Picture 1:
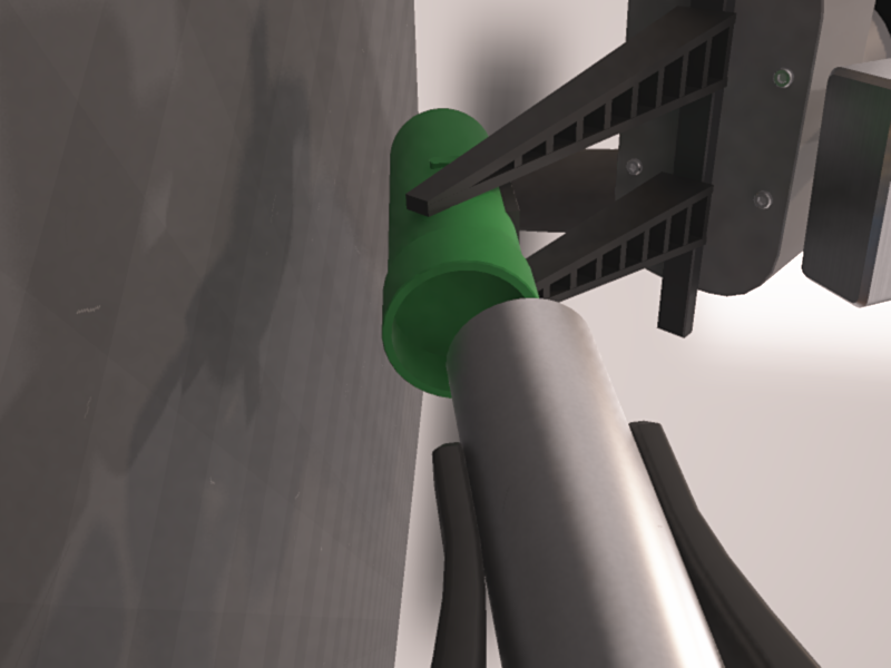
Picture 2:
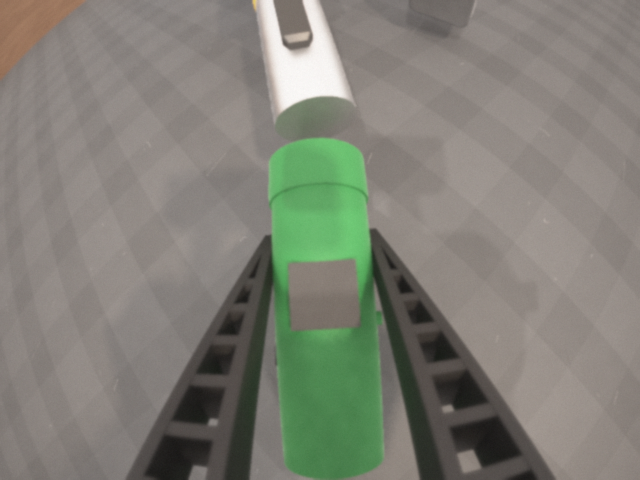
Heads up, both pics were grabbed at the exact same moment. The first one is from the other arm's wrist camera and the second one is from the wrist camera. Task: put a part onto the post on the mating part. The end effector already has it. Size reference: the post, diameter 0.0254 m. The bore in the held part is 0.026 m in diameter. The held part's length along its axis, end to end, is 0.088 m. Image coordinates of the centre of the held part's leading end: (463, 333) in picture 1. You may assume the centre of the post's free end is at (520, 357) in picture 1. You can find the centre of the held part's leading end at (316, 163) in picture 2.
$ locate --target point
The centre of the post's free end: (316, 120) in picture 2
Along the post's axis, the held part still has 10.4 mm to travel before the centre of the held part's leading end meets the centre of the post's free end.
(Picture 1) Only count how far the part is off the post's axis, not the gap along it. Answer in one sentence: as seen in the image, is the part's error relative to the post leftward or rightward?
Its error is leftward.
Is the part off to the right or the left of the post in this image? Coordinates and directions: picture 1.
The left
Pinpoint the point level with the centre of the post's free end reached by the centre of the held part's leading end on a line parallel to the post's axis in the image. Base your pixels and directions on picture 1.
(472, 372)
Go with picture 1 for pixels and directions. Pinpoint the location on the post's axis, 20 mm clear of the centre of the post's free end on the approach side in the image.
(499, 287)
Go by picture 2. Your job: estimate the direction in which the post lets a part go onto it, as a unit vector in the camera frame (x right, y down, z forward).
[-0.20, -0.96, 0.20]
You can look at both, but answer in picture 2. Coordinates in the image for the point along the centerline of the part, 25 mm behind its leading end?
(320, 240)
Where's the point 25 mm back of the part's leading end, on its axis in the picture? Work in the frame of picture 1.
(455, 269)
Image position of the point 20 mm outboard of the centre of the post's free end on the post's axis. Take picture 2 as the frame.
(330, 179)
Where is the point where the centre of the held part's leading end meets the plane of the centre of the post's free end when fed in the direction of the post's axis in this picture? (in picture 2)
(310, 135)
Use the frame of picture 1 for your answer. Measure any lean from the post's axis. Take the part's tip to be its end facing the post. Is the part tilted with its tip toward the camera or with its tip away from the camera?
It's tilted 9° with its tip toward the camera.
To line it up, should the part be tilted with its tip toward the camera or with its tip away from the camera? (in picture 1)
Tilt it 9° with its tip away from the camera.
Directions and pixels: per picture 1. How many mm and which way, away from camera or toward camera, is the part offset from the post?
0.7 mm away from the camera.
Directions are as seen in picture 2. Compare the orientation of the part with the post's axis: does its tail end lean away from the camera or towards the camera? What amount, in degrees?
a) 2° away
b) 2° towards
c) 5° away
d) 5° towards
d
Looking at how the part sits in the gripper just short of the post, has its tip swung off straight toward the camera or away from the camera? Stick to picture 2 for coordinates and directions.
Its tip has swung 5° away from the camera.
